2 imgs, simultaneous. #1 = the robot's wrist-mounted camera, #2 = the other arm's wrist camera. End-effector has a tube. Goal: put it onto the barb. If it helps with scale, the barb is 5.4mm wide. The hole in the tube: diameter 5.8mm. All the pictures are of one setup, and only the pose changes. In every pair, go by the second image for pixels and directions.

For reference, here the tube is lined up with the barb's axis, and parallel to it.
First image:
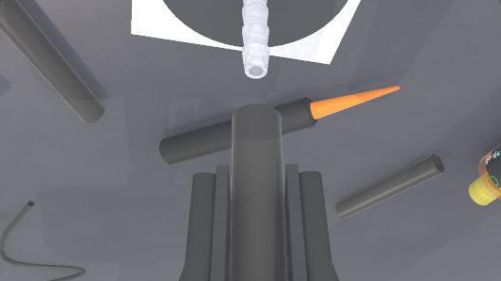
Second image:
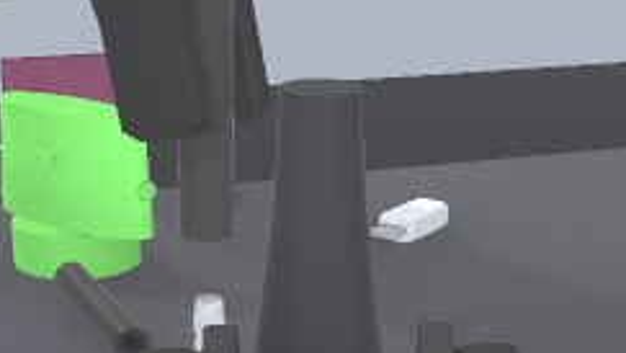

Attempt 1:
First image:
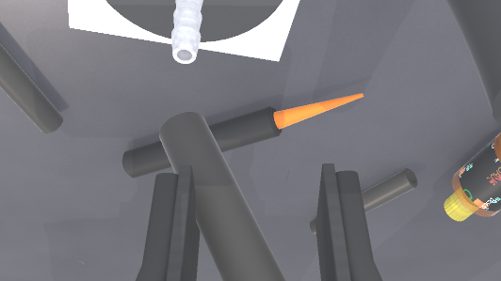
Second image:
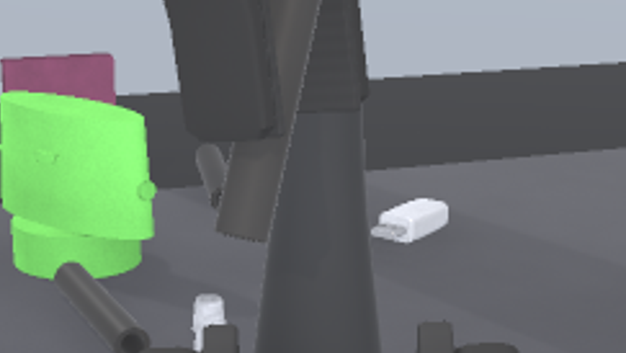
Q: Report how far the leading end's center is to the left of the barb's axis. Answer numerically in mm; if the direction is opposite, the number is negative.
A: -5.1
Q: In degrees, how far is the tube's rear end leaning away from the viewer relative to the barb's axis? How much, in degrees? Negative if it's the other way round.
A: 19.1
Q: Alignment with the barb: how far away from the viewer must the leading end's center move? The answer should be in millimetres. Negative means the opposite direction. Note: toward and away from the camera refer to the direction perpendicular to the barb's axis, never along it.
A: 4.4
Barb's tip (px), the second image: [208, 298]
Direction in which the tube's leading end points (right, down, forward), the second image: [-0.22, 0.98, 0.04]

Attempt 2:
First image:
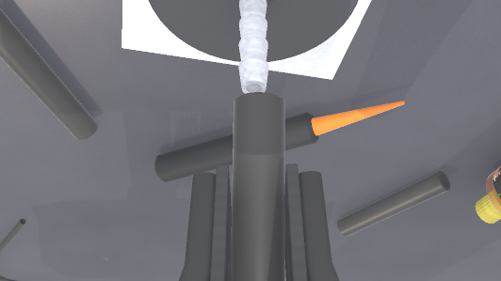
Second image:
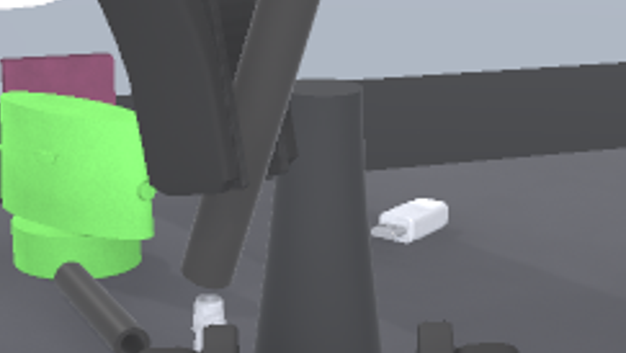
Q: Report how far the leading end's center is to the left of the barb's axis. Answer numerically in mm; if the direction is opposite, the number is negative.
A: 0.3
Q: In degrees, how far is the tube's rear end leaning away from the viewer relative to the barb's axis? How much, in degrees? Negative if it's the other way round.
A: -13.5
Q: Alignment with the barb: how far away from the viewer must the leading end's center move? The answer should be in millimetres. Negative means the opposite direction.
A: -1.4
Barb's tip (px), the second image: [208, 298]
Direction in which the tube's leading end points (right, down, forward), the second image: [-0.30, 0.79, 0.54]

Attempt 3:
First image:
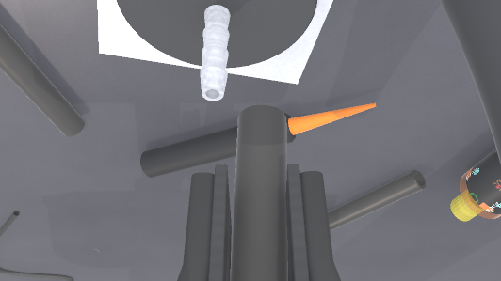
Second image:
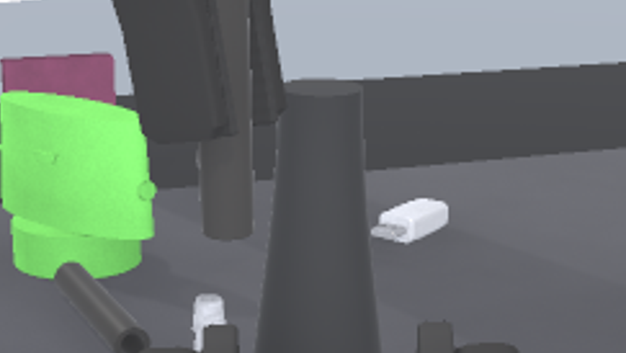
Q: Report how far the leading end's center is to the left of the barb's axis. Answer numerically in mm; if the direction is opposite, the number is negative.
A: -3.3
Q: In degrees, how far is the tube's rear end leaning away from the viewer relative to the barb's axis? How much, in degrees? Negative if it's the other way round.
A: -0.3
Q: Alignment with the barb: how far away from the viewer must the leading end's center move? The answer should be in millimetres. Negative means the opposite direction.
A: -9.3
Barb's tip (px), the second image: [208, 298]
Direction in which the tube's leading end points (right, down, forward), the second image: [0.00, 0.92, 0.39]
